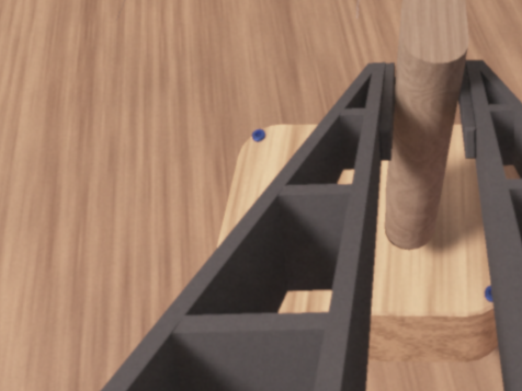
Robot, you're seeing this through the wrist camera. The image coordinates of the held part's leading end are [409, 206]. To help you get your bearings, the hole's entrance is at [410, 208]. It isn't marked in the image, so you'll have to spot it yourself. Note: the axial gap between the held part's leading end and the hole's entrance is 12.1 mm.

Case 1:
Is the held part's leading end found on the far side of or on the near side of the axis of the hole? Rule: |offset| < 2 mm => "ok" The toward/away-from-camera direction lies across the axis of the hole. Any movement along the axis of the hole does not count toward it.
near side
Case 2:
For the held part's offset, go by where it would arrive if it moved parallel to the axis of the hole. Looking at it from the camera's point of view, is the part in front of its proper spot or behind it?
front
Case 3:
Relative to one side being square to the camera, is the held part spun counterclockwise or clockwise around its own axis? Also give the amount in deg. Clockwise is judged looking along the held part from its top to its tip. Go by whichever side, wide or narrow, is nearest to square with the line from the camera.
counterclockwise, 7.2°
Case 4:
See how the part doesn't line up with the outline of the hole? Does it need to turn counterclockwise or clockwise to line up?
clockwise
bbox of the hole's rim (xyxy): [384, 170, 435, 249]
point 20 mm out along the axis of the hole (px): [407, 170]
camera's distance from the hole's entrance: 23.1 cm
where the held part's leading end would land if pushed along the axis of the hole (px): [411, 228]
